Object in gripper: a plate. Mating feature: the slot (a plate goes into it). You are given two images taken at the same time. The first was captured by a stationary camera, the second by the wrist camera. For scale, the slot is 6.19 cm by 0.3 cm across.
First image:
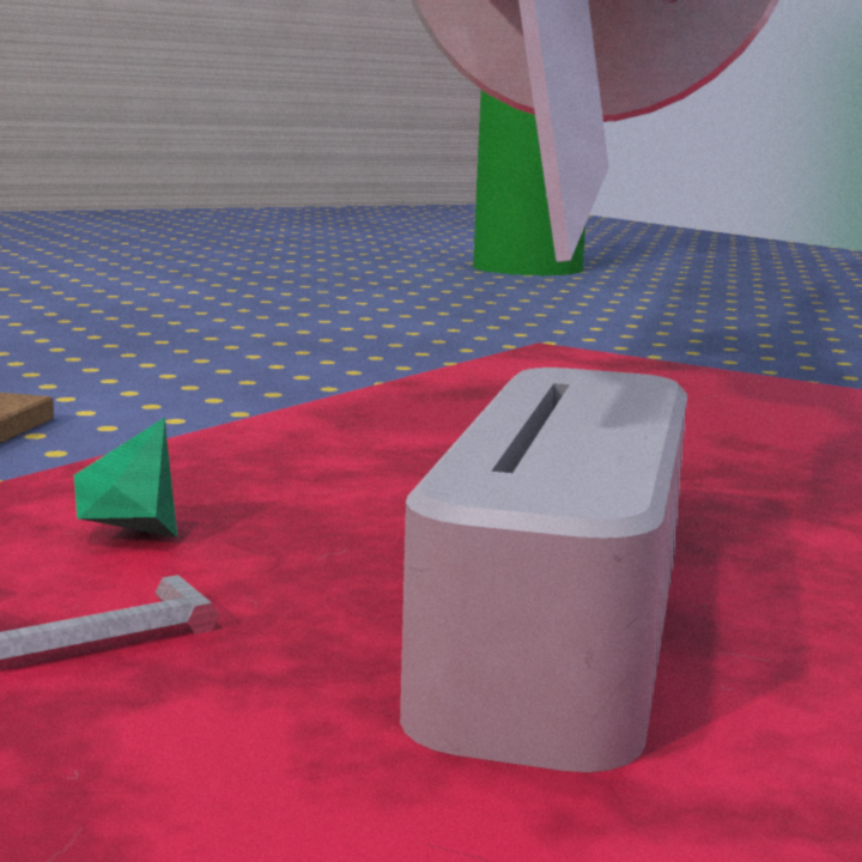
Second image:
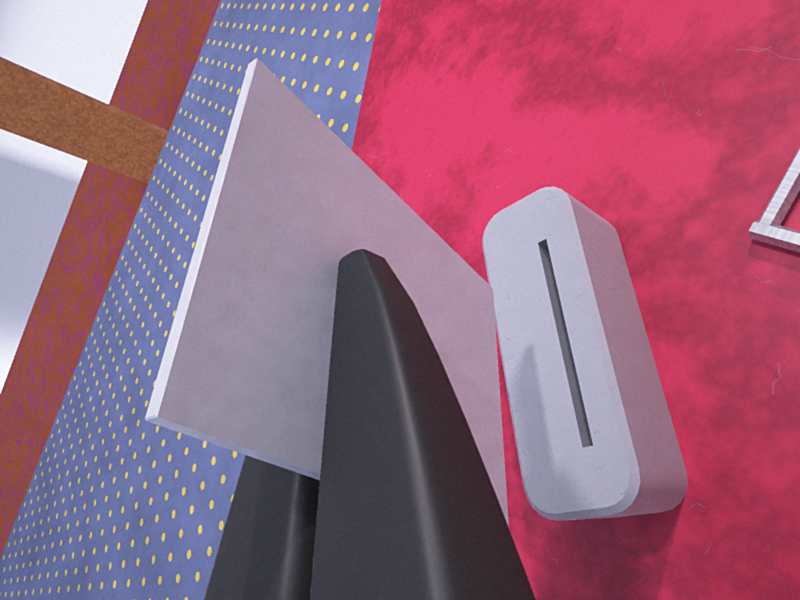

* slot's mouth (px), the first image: (536, 421)
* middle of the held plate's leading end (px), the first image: (586, 209)
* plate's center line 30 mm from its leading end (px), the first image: (561, 28)
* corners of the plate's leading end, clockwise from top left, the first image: (597, 170), (608, 169), (571, 259), (556, 261)
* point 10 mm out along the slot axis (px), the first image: (539, 360)
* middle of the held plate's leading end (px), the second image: (496, 400)
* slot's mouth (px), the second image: (563, 335)
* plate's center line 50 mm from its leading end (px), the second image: (359, 303)
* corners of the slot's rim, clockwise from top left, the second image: (537, 242), (546, 238), (593, 445), (582, 447)
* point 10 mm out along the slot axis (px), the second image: (544, 328)
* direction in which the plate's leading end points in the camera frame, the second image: [0.59, 0.45, 0.67]
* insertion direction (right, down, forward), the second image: [0.71, 0.23, 0.67]
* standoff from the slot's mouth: 32 mm
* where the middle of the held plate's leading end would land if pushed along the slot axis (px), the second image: (567, 413)
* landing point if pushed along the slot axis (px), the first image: (574, 395)
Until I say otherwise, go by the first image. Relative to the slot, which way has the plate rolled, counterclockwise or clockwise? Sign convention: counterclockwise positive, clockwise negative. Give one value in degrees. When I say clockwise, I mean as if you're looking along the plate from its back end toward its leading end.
0
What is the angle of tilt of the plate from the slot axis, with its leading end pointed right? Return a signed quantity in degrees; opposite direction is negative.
+11
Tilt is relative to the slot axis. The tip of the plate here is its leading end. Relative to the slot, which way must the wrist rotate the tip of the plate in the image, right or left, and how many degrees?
Left, 11 degrees
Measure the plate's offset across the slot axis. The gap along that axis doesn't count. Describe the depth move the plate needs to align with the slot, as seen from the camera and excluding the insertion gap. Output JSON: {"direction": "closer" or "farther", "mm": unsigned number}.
{"direction": "closer", "mm": 21}
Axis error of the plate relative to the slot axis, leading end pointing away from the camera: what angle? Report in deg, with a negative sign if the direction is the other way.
+10
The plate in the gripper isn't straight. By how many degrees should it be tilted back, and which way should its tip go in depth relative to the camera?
10°, tip toward the camera
